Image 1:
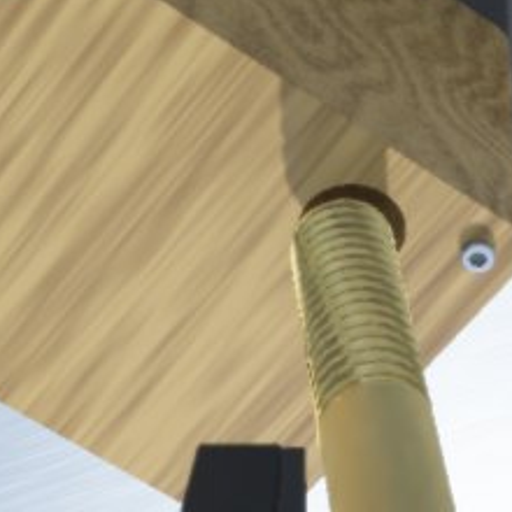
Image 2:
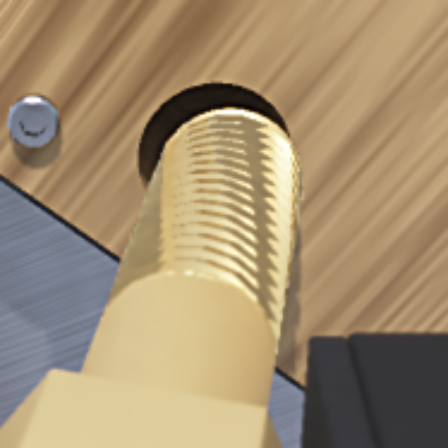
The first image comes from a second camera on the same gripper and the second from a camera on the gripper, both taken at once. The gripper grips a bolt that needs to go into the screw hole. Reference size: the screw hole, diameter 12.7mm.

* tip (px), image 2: (231, 176)
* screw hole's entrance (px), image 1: (352, 229)
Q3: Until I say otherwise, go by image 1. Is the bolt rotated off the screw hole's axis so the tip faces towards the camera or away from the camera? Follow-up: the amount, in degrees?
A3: 1° away
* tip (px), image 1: (340, 239)
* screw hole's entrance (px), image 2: (214, 158)
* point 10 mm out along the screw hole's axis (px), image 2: (221, 205)
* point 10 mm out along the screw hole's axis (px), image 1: (348, 284)
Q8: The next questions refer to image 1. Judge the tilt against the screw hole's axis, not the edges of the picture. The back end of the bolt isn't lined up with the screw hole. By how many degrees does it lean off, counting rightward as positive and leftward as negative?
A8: +9°
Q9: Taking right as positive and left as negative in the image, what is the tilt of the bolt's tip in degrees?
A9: -9°
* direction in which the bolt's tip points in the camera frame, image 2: [0.16, -0.55, 0.82]
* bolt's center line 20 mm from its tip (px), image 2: (203, 282)
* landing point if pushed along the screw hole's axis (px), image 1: (341, 225)
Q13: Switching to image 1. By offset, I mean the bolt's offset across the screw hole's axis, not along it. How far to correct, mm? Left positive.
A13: -1 mm
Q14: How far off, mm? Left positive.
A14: 1 mm
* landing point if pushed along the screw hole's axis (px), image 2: (229, 164)
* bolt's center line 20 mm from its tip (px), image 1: (362, 355)
